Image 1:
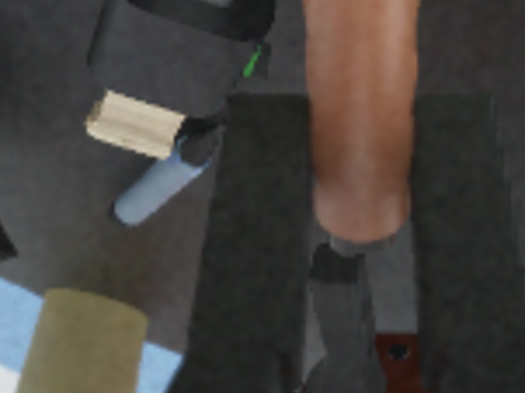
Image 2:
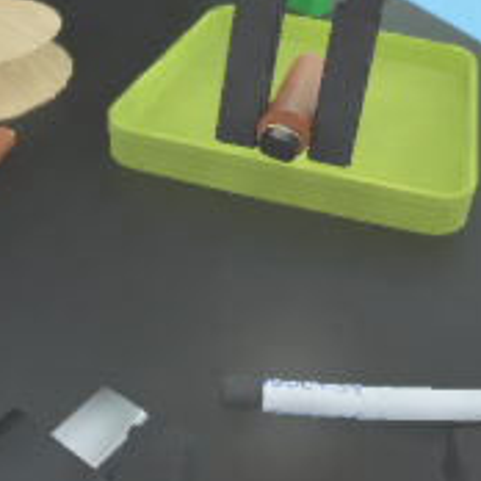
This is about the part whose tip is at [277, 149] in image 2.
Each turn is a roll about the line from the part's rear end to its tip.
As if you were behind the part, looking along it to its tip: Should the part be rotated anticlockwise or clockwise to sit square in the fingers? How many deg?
9 deg clockwise
